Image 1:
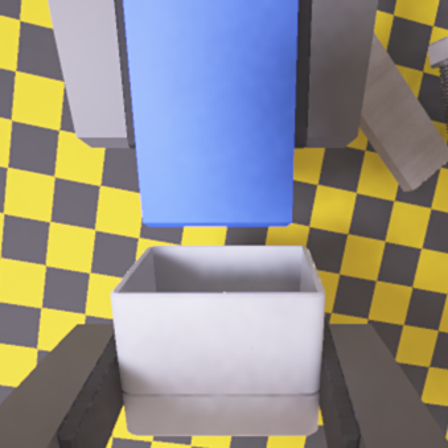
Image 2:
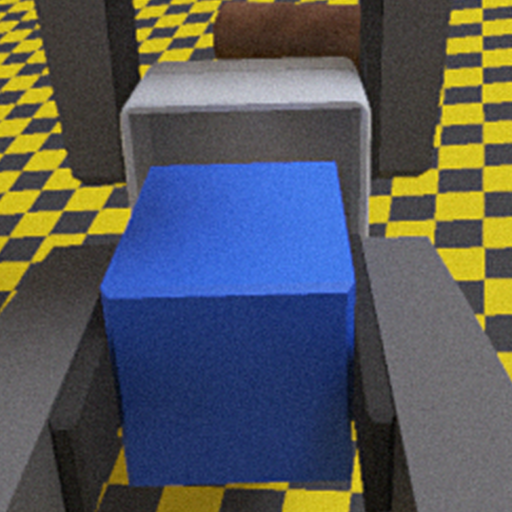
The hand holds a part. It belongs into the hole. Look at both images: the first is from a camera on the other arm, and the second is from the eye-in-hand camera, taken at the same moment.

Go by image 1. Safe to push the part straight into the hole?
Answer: Yes. It's lined up and straight, so slide it straight in.
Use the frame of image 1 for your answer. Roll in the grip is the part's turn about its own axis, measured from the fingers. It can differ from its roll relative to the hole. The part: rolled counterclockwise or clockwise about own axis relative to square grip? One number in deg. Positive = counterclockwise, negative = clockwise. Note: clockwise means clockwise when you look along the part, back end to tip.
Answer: 0.0
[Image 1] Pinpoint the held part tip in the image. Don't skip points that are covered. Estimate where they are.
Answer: (221,214)
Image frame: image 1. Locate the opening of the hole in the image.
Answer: (223,266)
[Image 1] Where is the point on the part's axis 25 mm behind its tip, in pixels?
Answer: (216,35)
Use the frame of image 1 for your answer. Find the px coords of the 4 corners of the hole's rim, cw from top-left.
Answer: (152,246), (301,246), (317,292), (117,292)
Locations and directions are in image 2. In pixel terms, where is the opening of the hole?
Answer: (250,218)
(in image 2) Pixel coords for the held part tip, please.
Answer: (247,245)
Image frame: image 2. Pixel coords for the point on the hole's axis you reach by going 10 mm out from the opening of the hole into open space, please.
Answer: (247,250)
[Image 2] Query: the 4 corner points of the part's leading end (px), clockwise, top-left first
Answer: (158,169), (328,165), (329,314), (173,318)
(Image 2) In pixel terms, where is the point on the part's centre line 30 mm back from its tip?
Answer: (235,380)
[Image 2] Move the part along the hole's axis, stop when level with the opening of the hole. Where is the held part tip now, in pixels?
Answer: (250,218)
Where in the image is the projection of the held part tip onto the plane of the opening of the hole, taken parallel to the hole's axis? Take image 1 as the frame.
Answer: (223,266)
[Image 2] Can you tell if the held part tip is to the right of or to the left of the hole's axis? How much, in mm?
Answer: 0.0 mm
